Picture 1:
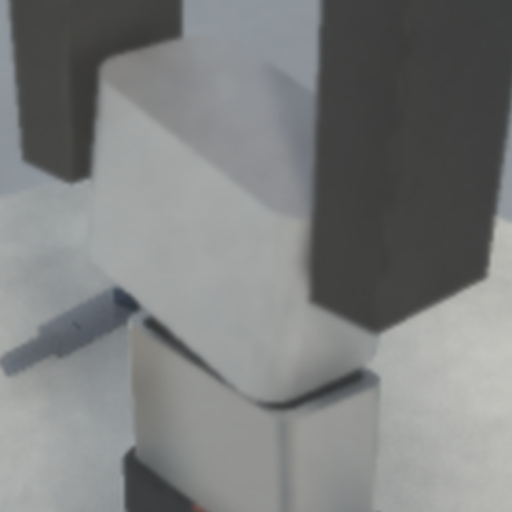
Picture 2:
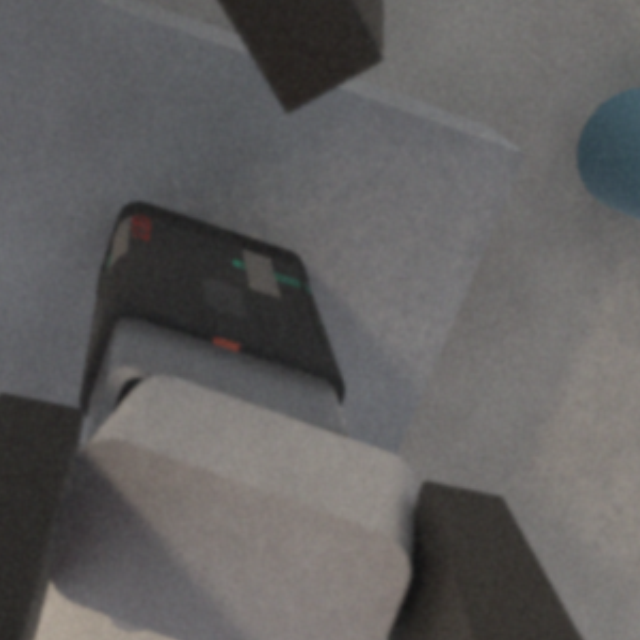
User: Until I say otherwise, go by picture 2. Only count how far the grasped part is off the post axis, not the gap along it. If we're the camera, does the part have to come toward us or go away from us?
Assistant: toward us

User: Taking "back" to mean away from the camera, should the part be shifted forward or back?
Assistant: forward

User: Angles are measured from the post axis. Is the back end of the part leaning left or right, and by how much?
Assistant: Left, 11°

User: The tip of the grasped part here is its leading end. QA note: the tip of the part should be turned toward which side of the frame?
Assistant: Left

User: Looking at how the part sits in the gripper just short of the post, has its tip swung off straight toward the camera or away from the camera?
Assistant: Its tip has swung 6° away from the camera.

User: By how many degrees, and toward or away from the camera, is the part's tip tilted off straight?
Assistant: 6 degrees, away from the camera.

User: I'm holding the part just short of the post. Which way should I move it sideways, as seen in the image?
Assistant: Left.

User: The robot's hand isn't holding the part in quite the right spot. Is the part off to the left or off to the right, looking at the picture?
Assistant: It's off to the right.

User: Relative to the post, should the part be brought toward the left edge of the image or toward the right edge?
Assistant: It should be brought toward the left edge.

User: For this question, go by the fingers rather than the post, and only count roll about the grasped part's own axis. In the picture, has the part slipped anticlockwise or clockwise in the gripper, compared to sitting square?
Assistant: clockwise

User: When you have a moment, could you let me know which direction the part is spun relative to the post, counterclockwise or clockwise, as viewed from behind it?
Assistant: Counterclockwise

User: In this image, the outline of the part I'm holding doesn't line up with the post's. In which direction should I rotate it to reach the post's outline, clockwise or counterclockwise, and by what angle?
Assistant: Clockwise, 2°.

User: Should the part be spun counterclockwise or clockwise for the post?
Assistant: Clockwise
